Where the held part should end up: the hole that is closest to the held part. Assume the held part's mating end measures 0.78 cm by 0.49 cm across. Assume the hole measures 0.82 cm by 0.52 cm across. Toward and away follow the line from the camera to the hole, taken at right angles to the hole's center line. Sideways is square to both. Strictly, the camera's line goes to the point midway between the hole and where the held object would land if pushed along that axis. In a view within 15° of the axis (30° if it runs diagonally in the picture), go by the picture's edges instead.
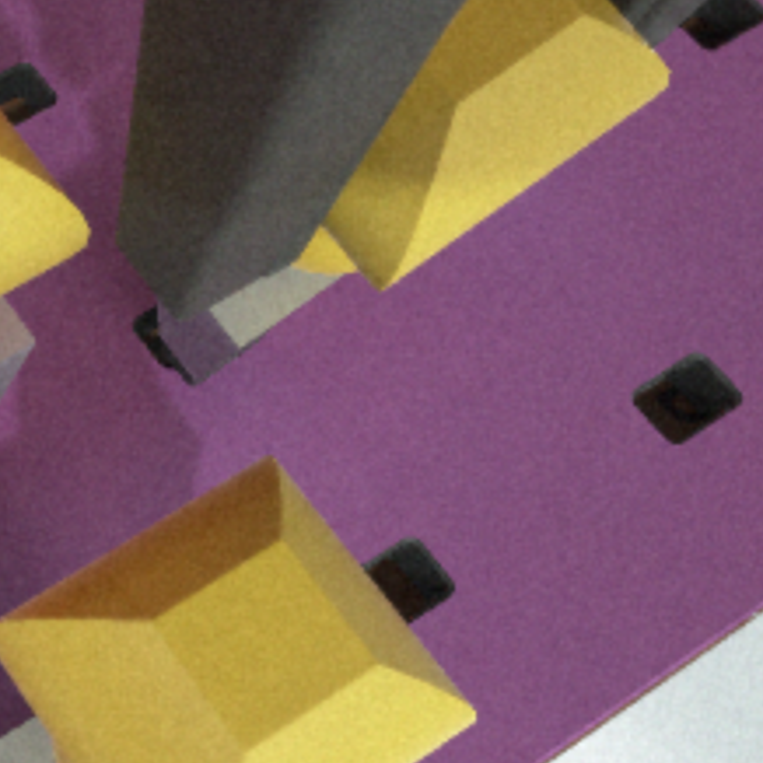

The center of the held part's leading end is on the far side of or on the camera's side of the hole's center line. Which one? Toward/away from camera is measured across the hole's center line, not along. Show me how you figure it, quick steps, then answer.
Tip at (209, 343), hole at (186, 324)
Gap along the axis ≈ 1.1 mm
Pushed straight in, it lands at (206, 349)
Its miss has a component of 14.0 px towards the camera
Scale that way ≈ 9.87 px/mm
Offset = 14.0 / 9.87 = 1.4 mm
Final answer: Camera's side

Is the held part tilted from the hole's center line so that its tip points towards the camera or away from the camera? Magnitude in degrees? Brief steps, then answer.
If it were straight, the held part would be seen about 31° from end-on
It's seen about 18° from end-on
Its rear end leans 31 - 18 = 13° towards the camera, so its tip points away from the camera
Final answer: Away, 13 degrees

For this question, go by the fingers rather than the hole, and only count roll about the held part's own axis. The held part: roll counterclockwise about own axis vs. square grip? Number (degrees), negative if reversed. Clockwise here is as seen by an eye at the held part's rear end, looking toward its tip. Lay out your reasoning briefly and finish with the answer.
Across its tip, its midline runs from (192, 322) to (226, 365)
Square in the fingers, that would run from (194, 321) to (225, 366)
So it's rolled about 4° counterclockwise
Final answer: 4

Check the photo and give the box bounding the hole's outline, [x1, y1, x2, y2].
[132, 281, 240, 368]

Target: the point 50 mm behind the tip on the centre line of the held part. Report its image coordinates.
(404, 93)
